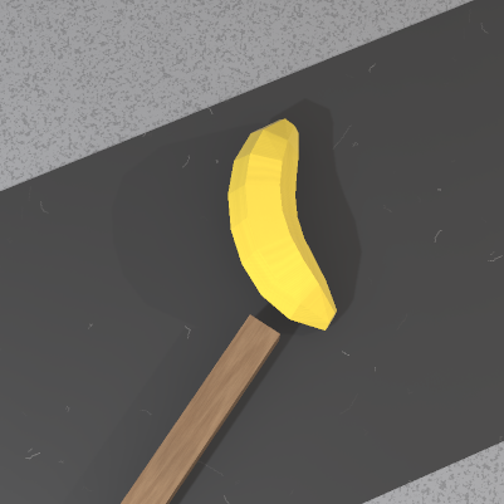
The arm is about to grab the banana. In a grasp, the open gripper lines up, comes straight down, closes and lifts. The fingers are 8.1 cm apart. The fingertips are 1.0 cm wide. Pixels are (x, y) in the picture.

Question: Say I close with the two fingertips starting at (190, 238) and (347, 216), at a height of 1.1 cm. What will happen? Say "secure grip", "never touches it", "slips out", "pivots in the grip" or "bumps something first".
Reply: secure grip
